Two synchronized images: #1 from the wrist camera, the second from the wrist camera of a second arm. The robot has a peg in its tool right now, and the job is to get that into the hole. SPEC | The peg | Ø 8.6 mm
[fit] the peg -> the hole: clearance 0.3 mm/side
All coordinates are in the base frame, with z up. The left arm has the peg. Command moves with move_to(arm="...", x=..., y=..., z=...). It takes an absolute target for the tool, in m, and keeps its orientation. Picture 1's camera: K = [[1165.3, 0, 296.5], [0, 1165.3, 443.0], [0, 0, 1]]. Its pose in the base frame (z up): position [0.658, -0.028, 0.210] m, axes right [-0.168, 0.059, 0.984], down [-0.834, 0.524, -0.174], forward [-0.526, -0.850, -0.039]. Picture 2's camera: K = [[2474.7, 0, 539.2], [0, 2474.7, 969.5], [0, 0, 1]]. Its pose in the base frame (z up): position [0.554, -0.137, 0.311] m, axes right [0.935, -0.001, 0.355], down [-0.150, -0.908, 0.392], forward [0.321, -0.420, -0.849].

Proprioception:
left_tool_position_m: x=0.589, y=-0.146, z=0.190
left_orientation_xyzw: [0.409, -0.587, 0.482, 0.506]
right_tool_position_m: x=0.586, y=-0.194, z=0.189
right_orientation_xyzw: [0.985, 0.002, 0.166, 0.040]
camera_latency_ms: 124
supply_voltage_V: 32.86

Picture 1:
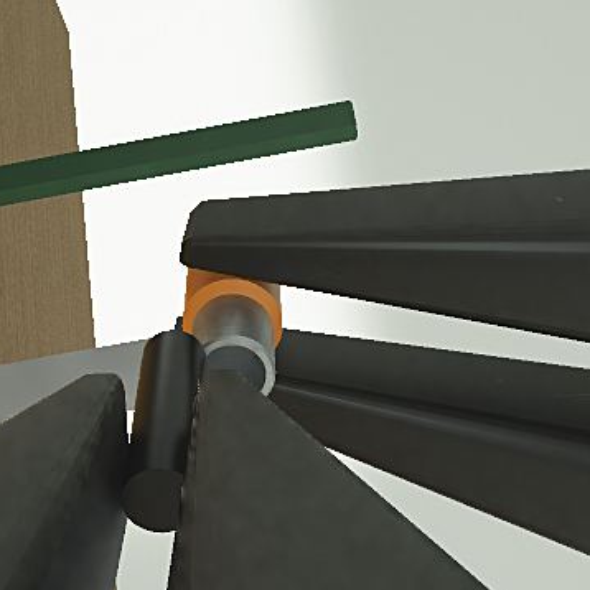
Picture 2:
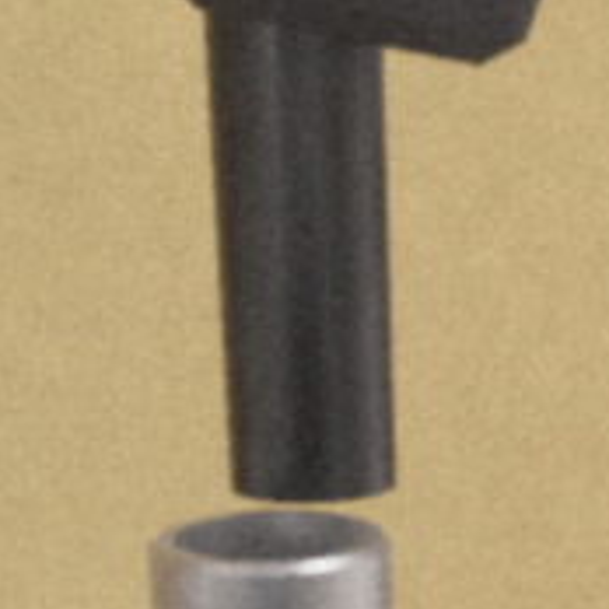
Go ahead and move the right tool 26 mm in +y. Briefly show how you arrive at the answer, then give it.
Now at x=0.586, y=-0.194, z=0.189
Move by x=0.000, y=0.026, z=0.000
x: 0.586 + 0.000 = 0.586
y: -0.194 + 0.026 = -0.168
z: 0.189 + 0.000 = 0.189
Final answer: move_to(arm="right", x=0.586, y=-0.168, z=0.189)
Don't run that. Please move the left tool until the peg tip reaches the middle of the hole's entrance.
move_to(arm="left", x=0.585, y=-0.147, z=0.197)
